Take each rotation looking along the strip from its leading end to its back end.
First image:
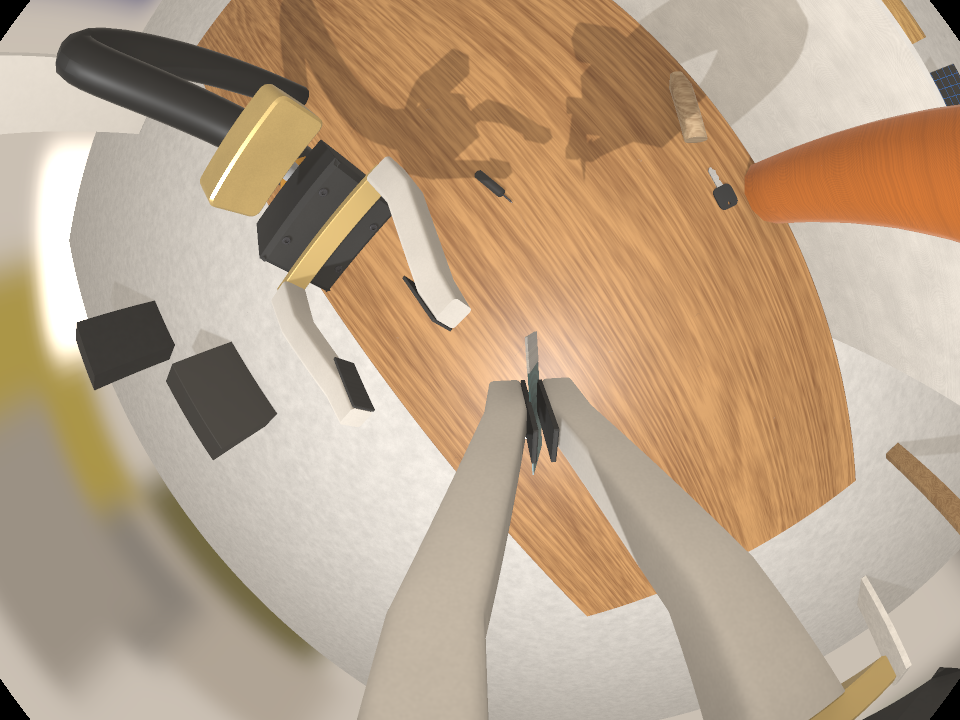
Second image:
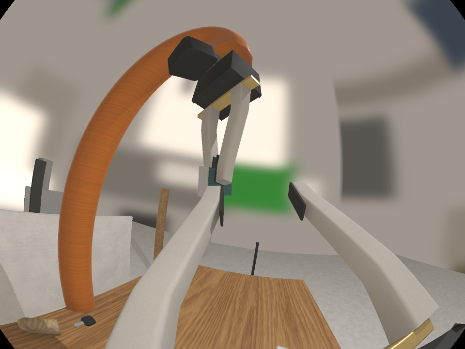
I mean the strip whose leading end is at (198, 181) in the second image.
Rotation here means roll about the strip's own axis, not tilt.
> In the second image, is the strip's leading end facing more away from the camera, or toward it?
toward
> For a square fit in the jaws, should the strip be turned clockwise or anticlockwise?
anticlockwise
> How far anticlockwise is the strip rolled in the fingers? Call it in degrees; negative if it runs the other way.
-15.5
